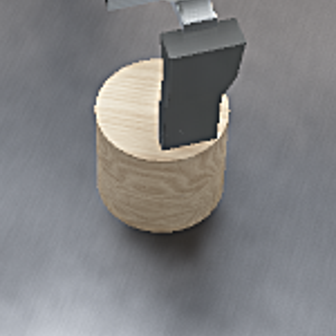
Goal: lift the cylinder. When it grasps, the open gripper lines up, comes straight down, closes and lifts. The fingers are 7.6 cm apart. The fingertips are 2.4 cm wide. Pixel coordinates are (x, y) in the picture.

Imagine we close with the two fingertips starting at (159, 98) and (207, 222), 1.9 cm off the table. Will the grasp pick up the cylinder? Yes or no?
Yes
